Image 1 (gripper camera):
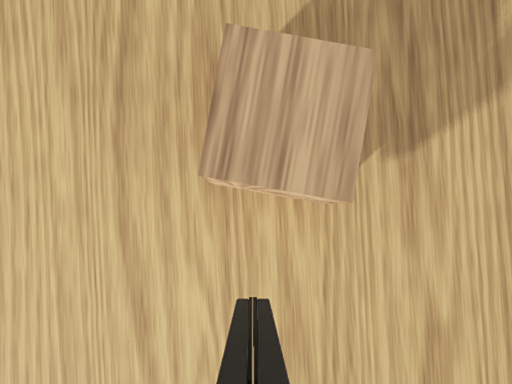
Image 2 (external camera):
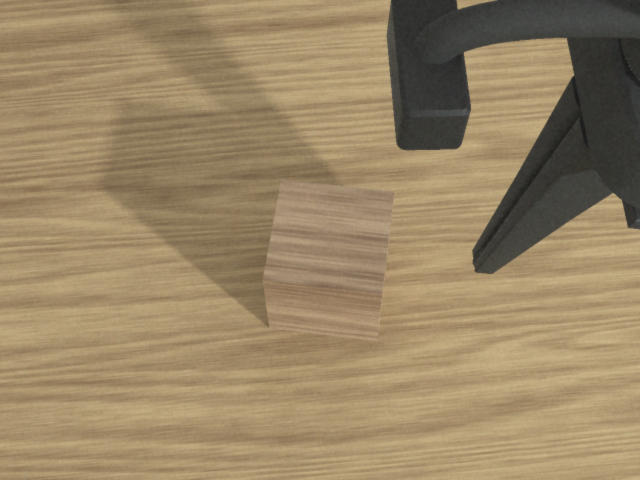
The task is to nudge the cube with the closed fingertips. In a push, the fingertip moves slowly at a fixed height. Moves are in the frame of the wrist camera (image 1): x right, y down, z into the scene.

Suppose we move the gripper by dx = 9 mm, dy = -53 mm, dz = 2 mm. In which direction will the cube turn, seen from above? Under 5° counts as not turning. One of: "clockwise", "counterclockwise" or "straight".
straight
